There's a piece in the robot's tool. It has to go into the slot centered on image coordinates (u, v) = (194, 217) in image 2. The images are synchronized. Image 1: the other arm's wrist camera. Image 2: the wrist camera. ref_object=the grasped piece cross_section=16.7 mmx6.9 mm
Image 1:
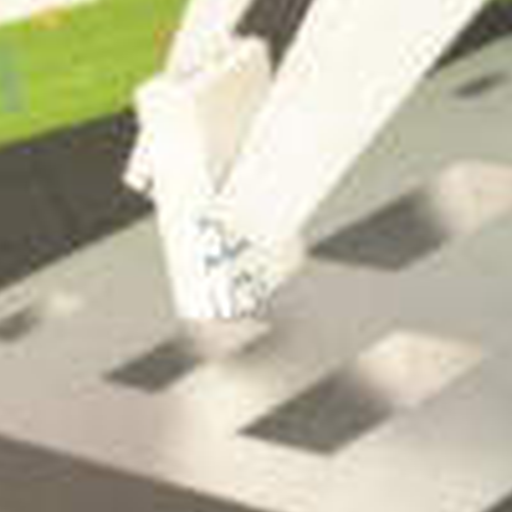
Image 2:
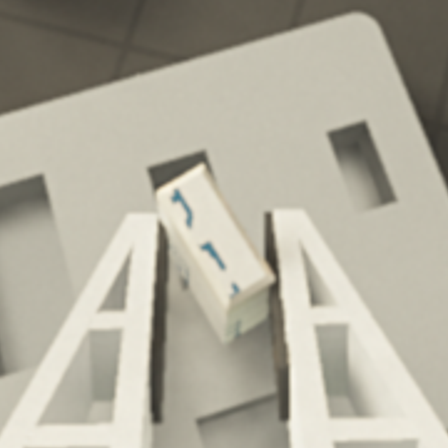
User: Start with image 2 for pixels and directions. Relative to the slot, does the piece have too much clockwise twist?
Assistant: No.
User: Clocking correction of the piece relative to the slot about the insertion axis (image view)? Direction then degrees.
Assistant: CW 14 deg
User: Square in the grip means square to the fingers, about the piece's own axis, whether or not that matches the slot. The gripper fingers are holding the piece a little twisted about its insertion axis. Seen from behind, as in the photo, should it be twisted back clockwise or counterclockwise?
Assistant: Clockwise
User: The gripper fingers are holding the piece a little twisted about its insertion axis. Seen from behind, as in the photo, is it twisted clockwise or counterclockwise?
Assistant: Counterclockwise
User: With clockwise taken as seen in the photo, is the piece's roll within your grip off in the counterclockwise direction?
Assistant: Yes
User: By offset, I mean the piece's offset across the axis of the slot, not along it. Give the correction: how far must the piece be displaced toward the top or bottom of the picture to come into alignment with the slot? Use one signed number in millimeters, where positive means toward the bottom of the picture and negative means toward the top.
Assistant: -10 mm
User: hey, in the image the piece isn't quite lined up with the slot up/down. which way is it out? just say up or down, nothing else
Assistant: down
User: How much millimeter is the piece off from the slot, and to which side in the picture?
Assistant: 3 mm to the right
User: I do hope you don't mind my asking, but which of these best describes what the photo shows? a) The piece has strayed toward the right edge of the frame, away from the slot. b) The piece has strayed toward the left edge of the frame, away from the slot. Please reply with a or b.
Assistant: a
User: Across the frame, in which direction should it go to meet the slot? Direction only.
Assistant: left
